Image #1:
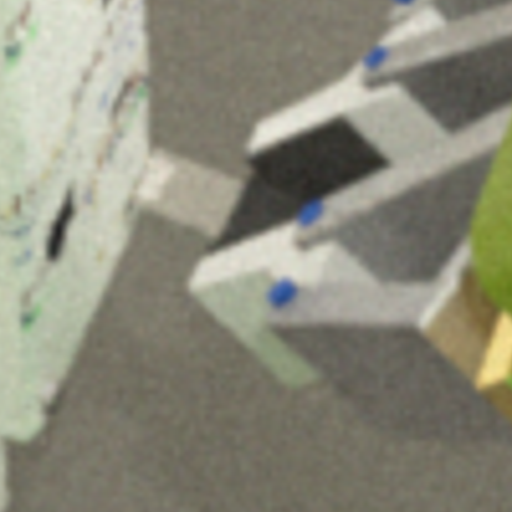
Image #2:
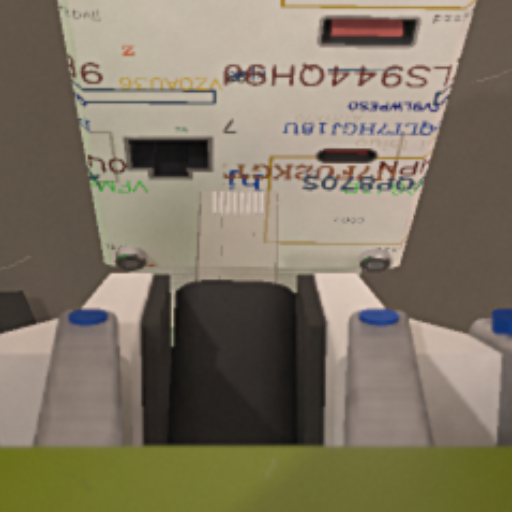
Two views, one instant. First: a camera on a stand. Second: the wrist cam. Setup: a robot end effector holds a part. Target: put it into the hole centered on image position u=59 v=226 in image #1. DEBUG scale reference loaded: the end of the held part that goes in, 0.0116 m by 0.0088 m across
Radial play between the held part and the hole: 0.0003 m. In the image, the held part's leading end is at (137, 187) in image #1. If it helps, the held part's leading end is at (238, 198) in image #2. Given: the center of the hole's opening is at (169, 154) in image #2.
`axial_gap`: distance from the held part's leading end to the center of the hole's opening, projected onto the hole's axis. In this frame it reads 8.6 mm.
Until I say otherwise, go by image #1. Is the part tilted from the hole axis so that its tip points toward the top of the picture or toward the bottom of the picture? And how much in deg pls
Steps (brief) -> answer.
Tip at (137, 187)
10 mm back along its center line: (198, 211)
If it were straight, that would be at (200, 201)
The difference has a component of 9.4 px toward the bottom of the picture
At about 6.63 px/mm, that's 9.4 / 6.63 = 1.4 mm
Its tail end leans asin(1.4 / 10) = 8° that way, so its tip points toward the top of the picture
Answer: up, 8°
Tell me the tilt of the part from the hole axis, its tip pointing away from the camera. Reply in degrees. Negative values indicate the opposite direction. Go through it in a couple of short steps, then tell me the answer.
If it were straight, the part would be seen about 77° from end-on
It's seen about 84° from end-on
Its tail end leans 84 - 77 = 7° further from the camera, so its tip points nearer to the camera
Answer: -7
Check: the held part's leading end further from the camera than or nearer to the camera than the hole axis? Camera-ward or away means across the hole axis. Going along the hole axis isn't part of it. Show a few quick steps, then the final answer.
Image #1: tip at (137, 187), hole at (59, 226)
Image #2: tip at (238, 198), hole at (169, 154)
Let g be the gap along the axis, d the offset away from image #1's camera, and s the offset downward in image #1
s ≈ -8.4 mm
In image #1 it looks 10.0 mm out along the axis: 0.97 g + 0.25 d = 10.0
In image #2 it looks 10.8 mm across the axis (right is positive): 0.7 d - 0.71 s = 10.8
Solving: g = 8.5 mm, d = 6.9 mm
Answer: further
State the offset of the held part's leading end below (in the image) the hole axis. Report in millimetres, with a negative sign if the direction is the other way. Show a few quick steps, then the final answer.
Tip at (137, 187), hole at (59, 226)
Gap along the axis ≈ 8.6 mm
Pushed straight in, it lands at (83, 174)
Its miss has a component of 56.1 px toward the top of the picture
Scale that way ≈ 6.65 px/mm
Offset = 56.1 / 6.65 = 8.4 mm
Answer: -8.4
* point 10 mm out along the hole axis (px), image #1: (122, 241)
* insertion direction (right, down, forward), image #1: [-0.97, -0.22, 0.14]
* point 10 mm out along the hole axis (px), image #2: (166, 206)
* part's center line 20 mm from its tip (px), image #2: (235, 326)
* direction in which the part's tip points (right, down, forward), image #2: [0.03, -0.91, 0.42]
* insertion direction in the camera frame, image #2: [0.00, -0.82, 0.58]
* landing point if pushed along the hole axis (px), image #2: (238, 153)
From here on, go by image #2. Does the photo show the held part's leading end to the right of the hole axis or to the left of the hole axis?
right
